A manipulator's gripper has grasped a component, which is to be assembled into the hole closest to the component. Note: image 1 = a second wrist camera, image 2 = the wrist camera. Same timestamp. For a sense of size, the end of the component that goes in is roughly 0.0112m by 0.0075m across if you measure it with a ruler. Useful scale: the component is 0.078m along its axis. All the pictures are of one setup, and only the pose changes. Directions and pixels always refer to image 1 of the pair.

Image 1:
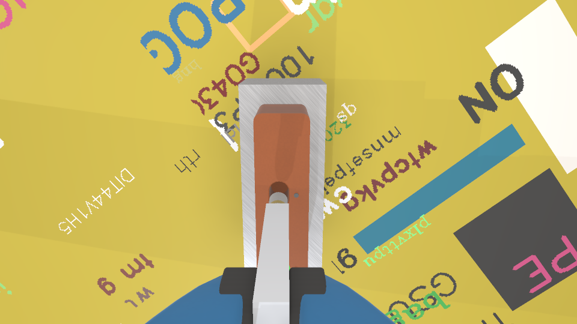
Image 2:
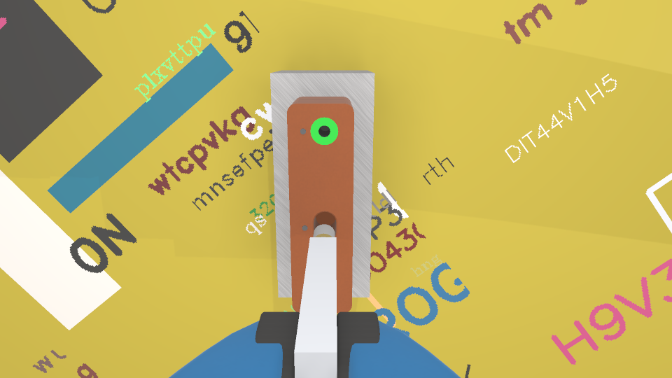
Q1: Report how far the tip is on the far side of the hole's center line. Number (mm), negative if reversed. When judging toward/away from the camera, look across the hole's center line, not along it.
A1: 0.0
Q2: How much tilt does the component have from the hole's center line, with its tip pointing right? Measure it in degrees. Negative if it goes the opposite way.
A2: 0
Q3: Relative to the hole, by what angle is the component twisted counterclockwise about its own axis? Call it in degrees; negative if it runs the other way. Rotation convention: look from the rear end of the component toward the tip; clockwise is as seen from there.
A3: 0
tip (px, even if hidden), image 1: (278, 202)
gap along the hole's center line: 8.5 mm

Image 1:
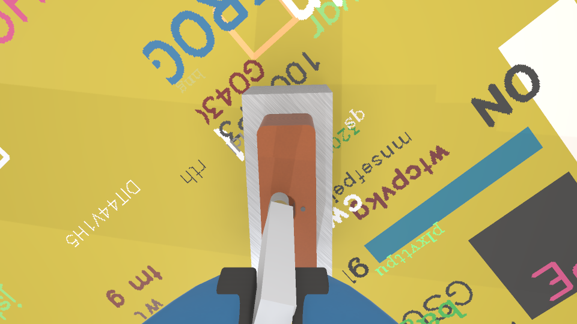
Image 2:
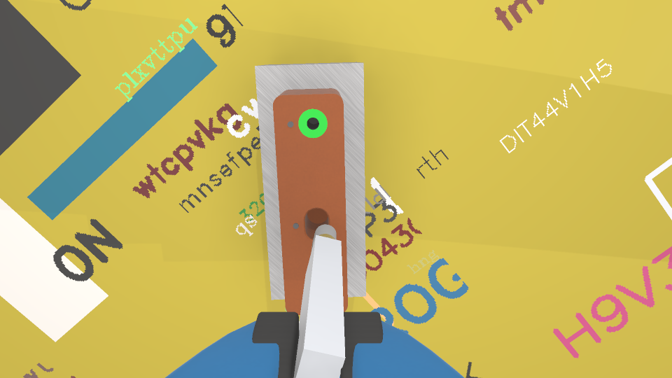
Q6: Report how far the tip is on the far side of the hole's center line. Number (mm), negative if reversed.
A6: -3.4
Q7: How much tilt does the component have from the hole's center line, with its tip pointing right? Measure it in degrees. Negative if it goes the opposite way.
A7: -1
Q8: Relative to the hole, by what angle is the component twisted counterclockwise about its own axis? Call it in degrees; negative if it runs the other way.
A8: -16
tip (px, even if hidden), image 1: (278, 202)
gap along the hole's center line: 1.6 mm

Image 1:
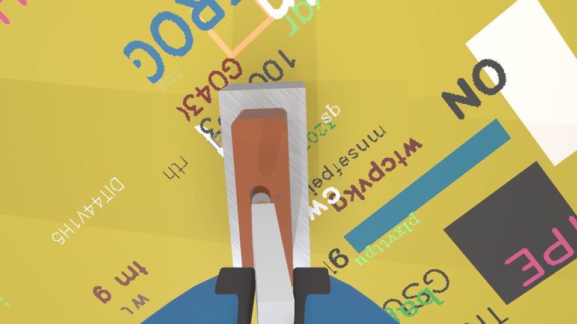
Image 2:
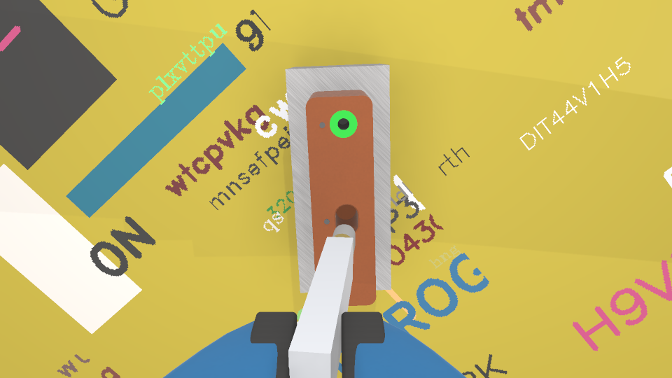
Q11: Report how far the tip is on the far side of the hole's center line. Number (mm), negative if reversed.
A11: -2.3
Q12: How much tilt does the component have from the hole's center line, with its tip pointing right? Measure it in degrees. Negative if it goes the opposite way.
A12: -6
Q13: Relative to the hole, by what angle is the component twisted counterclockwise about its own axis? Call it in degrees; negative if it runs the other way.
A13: -2
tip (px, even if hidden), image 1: (260, 203)
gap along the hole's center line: 10.2 mm

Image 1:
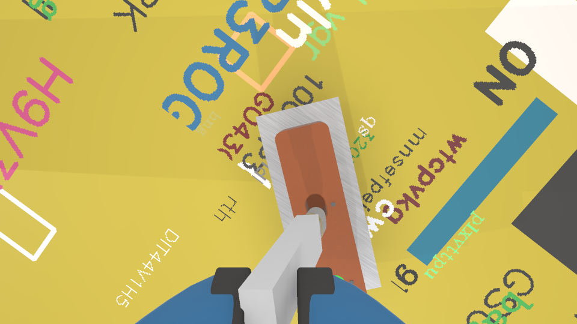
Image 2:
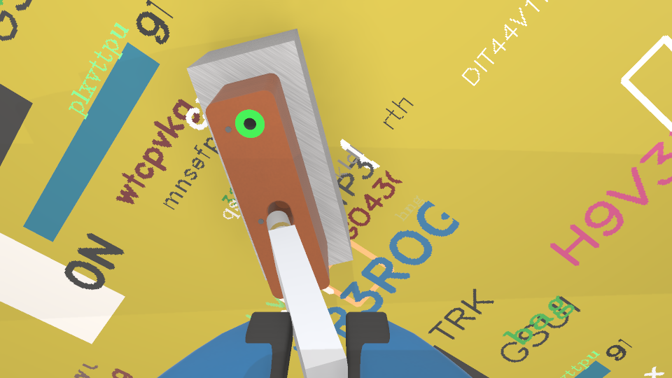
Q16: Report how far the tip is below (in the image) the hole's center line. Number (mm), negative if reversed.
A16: 2.3
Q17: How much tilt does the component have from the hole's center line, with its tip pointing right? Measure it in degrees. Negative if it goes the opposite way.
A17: 11
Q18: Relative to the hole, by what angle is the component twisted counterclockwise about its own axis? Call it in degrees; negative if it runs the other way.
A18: -7
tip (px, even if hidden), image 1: (318, 218)
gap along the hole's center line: 8.3 mm
